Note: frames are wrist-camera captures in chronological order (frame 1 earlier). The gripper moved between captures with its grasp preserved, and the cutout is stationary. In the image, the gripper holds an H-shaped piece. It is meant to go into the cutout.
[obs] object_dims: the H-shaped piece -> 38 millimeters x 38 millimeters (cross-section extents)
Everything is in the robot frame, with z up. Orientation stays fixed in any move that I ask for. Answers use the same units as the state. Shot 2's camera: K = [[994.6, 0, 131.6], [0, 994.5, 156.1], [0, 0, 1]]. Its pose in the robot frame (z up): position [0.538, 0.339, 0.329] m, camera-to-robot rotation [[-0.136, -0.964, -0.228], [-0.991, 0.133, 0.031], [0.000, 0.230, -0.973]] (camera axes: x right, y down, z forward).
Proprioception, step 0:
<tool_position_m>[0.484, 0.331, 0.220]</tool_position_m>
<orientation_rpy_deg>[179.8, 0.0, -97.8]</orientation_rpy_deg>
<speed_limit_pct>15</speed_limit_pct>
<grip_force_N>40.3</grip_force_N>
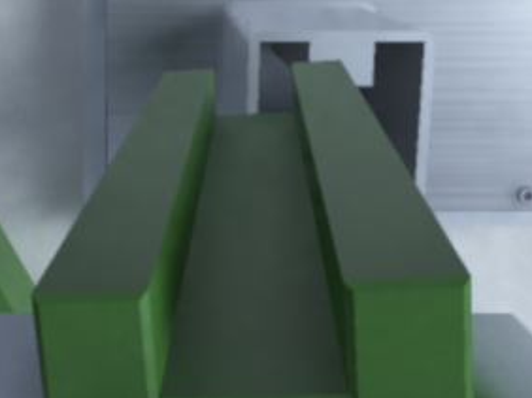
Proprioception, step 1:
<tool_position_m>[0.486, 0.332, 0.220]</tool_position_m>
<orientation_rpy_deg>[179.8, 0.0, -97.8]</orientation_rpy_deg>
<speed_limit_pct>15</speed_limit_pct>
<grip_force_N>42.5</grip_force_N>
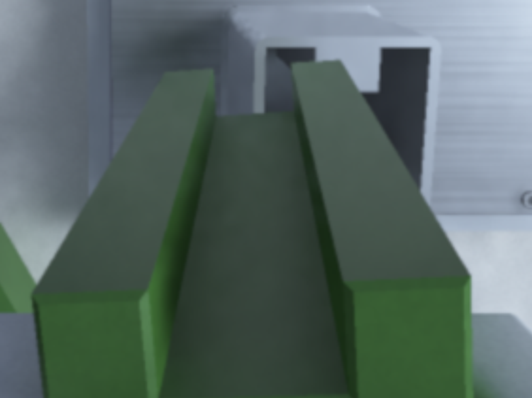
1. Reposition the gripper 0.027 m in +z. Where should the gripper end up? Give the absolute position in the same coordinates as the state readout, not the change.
[0.486, 0.332, 0.247]
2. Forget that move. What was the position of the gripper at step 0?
[0.484, 0.331, 0.220]
